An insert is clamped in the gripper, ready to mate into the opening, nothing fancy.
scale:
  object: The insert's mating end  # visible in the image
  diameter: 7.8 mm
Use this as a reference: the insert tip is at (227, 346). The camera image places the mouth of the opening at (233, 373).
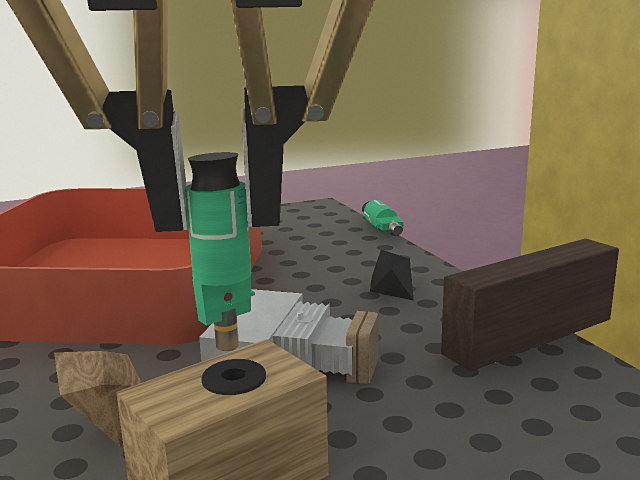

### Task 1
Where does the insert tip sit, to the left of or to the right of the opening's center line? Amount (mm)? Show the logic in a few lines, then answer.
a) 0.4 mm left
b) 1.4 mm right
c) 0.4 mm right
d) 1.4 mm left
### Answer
Tip at (227, 346), opening at (233, 373)
Gap along the axis ≈ 10.8 mm
Pushed straight in, it lands at (229, 373)
Its miss has a component of 4.2 px to the left
Scale that way ≈ 2.91 px/mm
Offset = 4.2 / 2.91 = 1.4 mm
Answer: d
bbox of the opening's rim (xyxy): [221, 367, 245, 379]
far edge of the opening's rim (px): (233, 367)
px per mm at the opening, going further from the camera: 1.4
